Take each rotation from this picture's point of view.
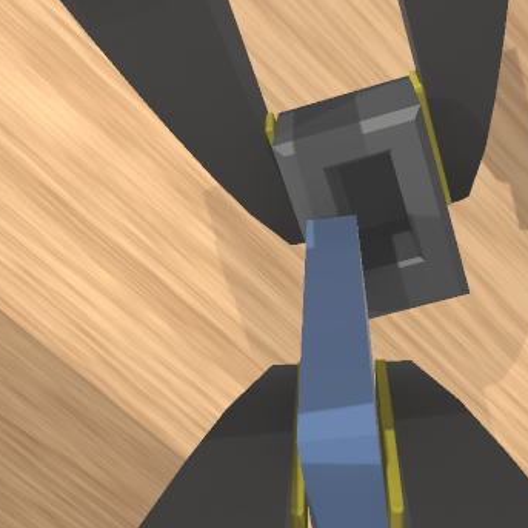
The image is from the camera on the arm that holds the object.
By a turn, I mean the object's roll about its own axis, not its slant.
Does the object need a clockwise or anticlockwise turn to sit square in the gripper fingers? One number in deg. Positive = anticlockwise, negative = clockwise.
-4.9
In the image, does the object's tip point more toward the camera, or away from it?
Away
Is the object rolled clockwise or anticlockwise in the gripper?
Anticlockwise
